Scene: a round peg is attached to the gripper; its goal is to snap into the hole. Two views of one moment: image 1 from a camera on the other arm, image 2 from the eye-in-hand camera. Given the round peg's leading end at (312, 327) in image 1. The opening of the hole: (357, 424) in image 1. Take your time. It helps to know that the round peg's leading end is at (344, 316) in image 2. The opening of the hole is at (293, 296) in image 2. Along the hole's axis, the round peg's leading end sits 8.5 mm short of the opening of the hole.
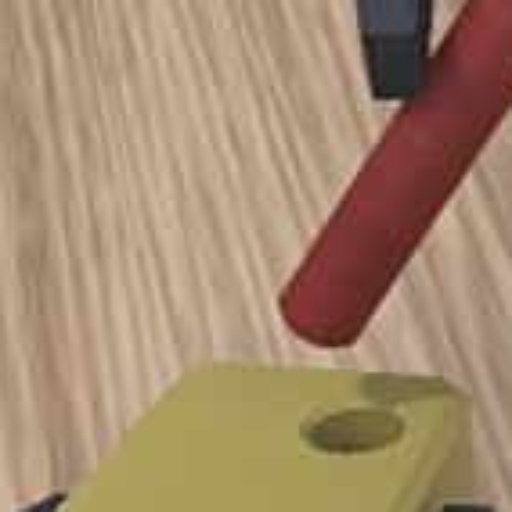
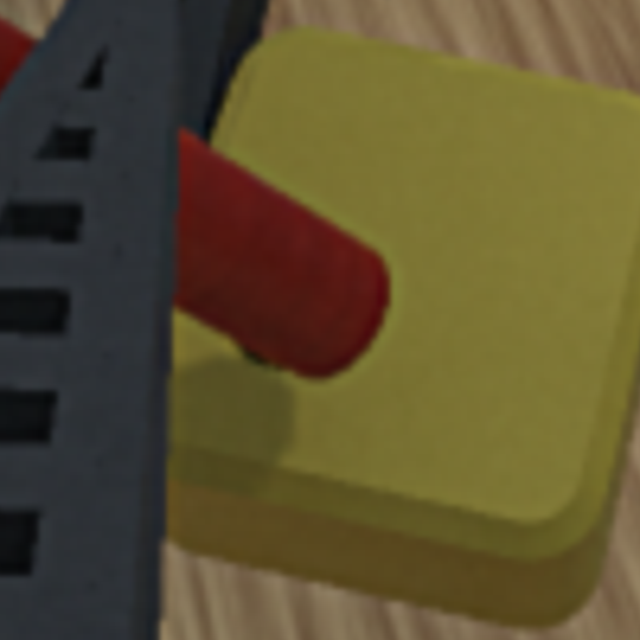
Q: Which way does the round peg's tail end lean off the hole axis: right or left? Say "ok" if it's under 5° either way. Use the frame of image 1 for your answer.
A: Right
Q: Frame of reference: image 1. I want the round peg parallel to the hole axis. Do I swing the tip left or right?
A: Right
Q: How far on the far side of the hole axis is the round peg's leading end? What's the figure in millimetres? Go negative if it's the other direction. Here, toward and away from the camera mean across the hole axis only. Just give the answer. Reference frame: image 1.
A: 5.6
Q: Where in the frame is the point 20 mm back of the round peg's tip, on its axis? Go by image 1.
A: (413, 170)
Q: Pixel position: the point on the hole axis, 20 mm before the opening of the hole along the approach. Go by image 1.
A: (341, 241)
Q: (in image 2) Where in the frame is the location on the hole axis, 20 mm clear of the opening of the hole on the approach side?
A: (268, 160)
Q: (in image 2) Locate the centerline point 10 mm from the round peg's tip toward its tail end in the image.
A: (245, 258)
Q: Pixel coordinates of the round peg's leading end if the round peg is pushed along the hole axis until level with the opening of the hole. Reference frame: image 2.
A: (352, 369)
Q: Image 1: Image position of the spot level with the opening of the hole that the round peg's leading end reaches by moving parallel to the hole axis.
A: (319, 401)
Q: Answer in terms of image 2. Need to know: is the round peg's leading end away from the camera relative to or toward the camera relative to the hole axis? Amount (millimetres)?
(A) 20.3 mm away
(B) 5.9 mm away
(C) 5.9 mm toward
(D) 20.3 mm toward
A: C
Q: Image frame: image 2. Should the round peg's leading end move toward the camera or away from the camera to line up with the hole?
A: Away
